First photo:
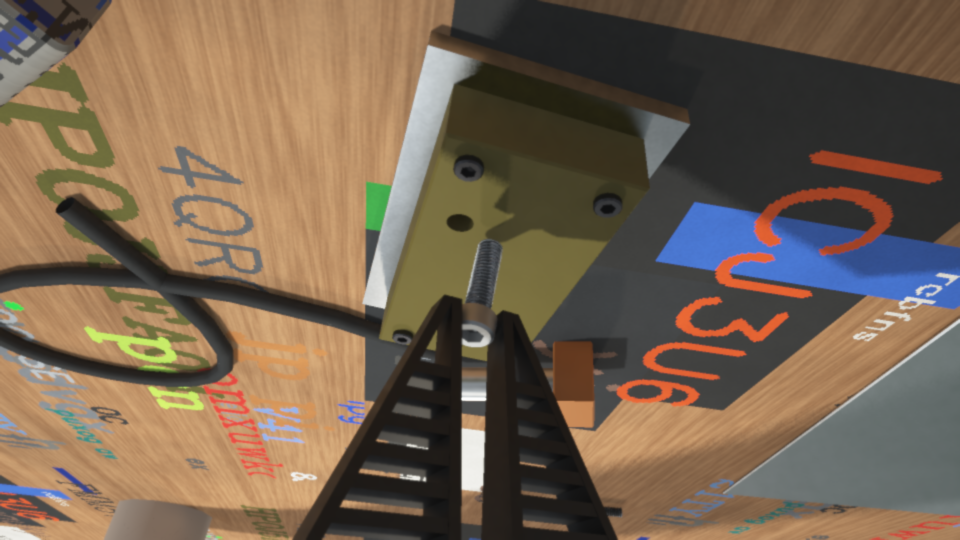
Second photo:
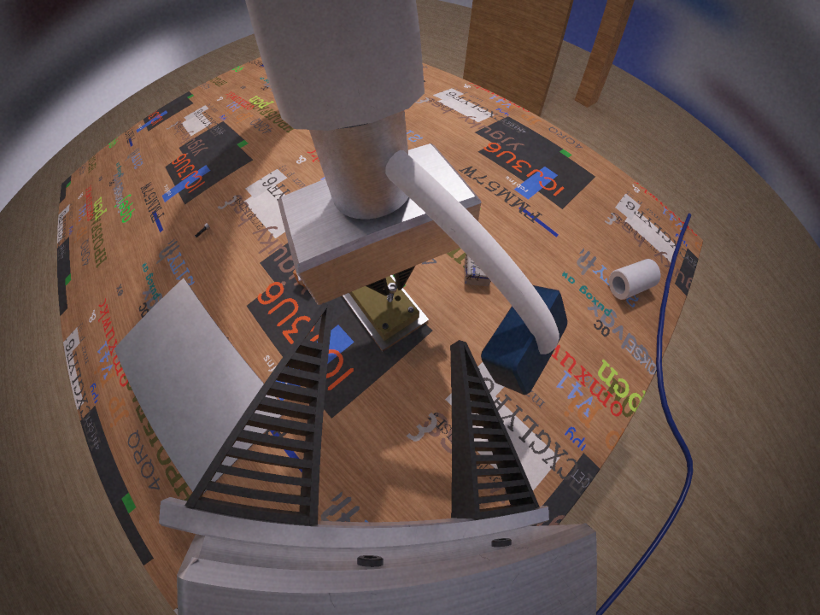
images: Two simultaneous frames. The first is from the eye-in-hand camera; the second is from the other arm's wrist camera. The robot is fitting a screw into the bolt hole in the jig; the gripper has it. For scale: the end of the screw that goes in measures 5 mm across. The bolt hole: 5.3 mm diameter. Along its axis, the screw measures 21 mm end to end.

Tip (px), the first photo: (490, 247)
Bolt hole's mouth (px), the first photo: (460, 223)
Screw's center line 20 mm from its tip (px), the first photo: (472, 330)
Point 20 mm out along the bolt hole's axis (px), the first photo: (448, 311)
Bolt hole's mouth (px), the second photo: (397, 298)
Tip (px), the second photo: (389, 299)
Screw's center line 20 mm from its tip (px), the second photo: (392, 287)
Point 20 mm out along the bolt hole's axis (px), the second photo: (397, 286)
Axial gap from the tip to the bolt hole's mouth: 2 mm
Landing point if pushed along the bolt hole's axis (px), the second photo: (389, 300)
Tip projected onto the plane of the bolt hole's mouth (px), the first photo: (491, 237)

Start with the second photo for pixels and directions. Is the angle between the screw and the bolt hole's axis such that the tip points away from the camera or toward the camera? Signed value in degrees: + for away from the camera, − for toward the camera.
-1

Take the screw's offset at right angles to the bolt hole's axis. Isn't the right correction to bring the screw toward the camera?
No

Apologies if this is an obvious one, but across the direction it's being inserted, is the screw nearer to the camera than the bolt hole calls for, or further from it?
nearer

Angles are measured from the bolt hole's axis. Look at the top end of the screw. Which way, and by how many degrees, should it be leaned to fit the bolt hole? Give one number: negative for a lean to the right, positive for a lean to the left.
+7°

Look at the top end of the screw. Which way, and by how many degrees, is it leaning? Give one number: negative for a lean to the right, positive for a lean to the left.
-7°

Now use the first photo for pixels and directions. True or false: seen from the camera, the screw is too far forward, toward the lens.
False

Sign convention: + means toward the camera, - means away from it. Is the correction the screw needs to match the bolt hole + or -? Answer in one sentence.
The correction is +.
